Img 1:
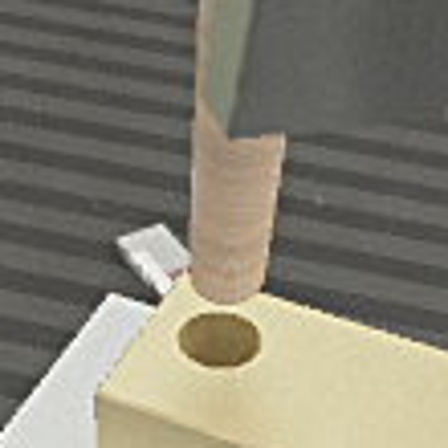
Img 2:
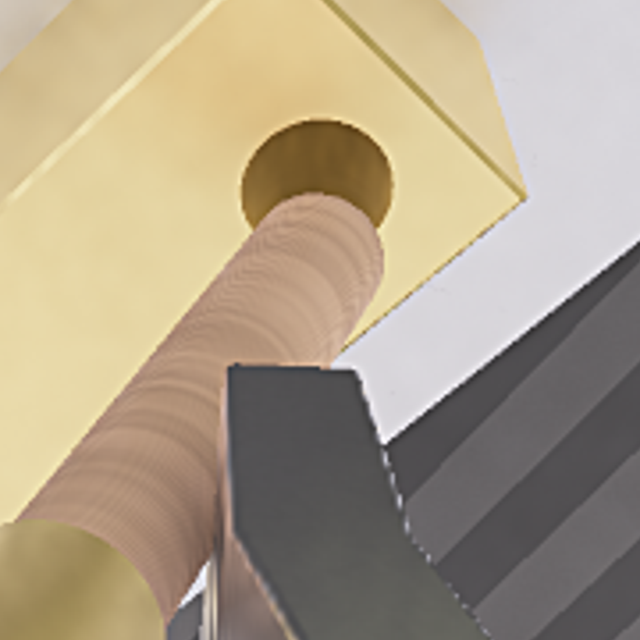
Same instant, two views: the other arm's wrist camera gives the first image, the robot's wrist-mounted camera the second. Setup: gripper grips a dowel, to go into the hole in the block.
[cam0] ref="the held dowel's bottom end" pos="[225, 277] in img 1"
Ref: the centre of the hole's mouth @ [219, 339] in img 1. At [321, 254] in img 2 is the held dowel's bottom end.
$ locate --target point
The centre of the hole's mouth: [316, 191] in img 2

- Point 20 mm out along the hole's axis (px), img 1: [227, 237]
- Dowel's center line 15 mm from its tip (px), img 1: [231, 217]
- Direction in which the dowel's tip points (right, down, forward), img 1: [-0.02, 0.38, 0.93]
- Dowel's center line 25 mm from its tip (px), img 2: [245, 358]
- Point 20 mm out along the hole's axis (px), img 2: [330, 293]
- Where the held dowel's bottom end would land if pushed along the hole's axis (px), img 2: [313, 191]
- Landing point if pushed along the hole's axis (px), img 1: [220, 340]
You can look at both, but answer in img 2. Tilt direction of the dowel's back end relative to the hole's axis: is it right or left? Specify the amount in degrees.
15 deg left
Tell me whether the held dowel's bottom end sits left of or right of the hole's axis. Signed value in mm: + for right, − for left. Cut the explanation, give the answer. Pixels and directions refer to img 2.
-0.3
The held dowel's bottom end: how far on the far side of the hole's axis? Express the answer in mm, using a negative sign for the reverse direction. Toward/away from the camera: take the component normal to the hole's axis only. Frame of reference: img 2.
0.0
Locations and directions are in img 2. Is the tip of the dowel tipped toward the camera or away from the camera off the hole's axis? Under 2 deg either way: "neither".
Away
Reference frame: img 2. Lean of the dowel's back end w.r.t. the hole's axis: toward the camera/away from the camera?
Toward
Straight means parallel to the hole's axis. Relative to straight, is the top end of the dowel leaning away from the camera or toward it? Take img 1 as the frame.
It leans 18 degrees toward the camera.
